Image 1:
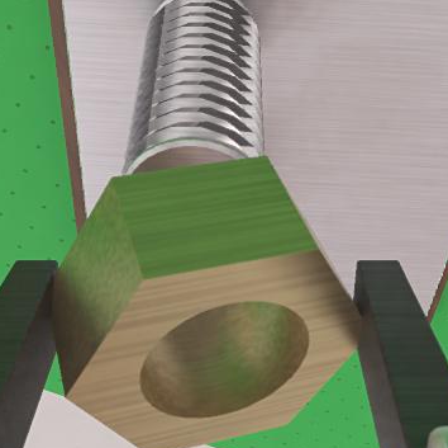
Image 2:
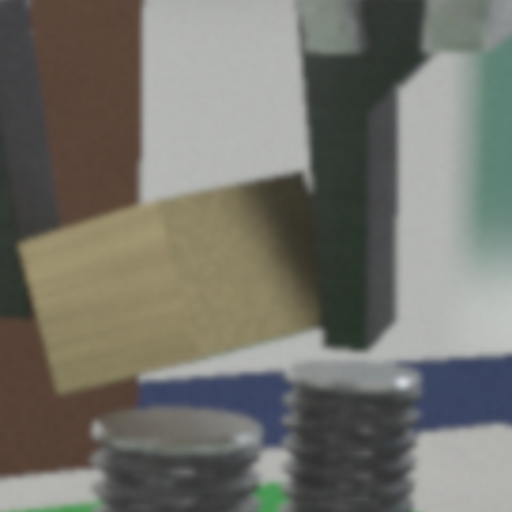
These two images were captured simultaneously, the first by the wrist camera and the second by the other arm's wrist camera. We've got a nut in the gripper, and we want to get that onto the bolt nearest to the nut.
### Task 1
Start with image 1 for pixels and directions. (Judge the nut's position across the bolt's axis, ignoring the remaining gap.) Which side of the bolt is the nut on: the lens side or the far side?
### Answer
the far side

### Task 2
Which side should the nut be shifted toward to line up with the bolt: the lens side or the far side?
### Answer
the lens side

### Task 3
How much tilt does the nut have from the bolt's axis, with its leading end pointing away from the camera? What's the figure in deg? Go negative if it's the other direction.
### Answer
+2

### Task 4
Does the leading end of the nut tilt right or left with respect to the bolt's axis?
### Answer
Left

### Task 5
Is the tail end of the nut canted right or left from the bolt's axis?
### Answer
Right
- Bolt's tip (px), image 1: (193, 201)
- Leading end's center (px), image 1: (188, 264)
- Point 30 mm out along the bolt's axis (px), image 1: (183, 351)
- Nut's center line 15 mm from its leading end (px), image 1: (215, 335)
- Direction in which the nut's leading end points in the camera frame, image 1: [-0.30, -0.68, 0.66]
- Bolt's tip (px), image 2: (178, 423)
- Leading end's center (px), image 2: (202, 356)
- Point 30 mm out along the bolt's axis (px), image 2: (182, 199)
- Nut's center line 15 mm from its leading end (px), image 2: (174, 250)
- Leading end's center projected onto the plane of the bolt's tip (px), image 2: (200, 417)
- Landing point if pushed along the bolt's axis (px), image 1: (191, 227)
